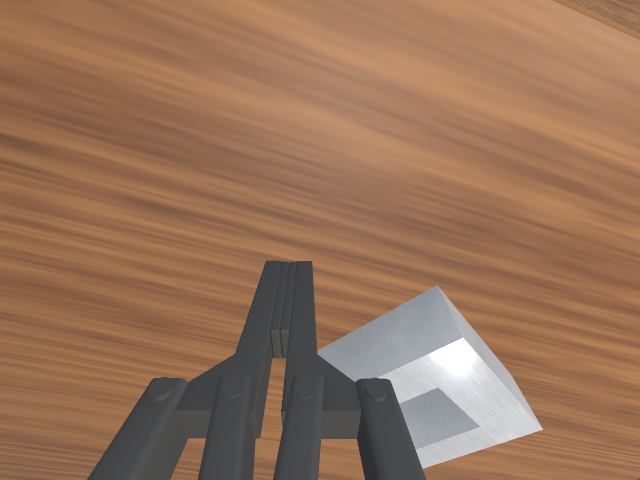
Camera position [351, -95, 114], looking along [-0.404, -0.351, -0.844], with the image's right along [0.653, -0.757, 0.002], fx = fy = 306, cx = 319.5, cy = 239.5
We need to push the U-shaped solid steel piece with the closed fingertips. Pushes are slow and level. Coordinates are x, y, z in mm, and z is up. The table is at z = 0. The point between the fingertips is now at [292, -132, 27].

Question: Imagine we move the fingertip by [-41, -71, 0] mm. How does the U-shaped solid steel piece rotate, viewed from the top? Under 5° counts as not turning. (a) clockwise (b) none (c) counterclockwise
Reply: c
